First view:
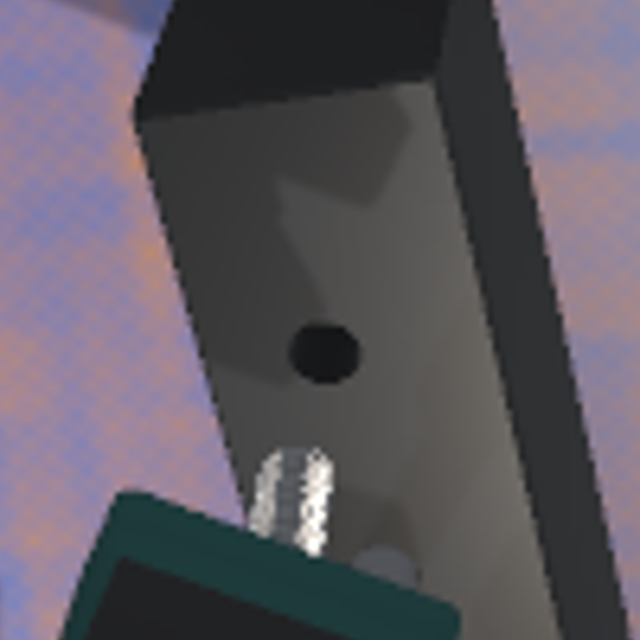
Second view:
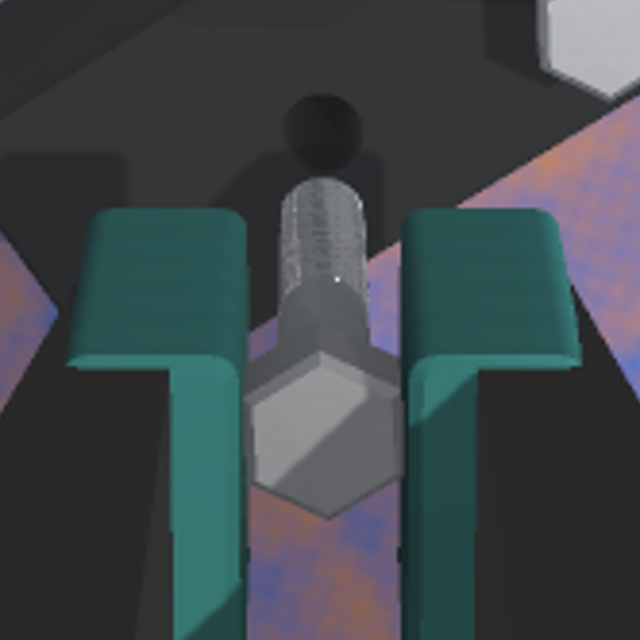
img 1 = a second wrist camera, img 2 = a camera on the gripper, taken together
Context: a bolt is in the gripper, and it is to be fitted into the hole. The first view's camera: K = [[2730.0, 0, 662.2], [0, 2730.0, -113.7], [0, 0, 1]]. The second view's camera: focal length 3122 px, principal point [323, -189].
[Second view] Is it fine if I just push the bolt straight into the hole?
Yes. It's lined up and straight, so guide it straight in.
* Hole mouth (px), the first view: [324, 353]
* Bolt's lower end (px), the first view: [297, 475]
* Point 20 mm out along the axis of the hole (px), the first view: [273, 586]
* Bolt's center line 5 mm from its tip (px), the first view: [286, 537]
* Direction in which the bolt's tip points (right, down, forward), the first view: [-0.01, -0.43, 0.90]
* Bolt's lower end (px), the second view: [322, 215]
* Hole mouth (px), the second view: [322, 133]
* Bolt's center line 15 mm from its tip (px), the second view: [323, 340]
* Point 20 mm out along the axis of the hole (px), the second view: [322, 291]
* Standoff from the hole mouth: 11 mm
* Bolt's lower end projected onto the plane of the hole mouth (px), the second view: [322, 133]
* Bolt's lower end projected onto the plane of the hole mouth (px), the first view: [324, 353]
